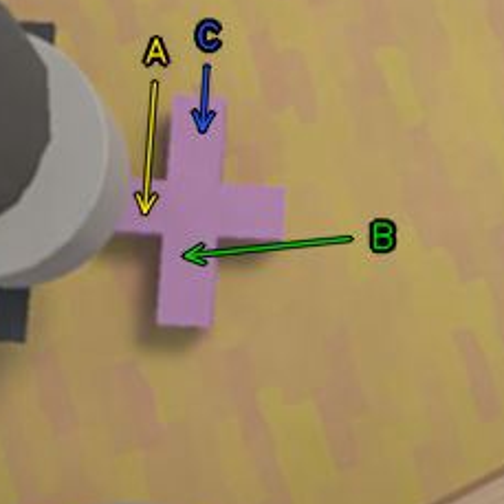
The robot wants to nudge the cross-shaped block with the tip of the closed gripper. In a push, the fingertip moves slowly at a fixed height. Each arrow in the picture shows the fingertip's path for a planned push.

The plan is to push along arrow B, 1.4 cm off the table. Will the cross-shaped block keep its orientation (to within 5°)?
No.
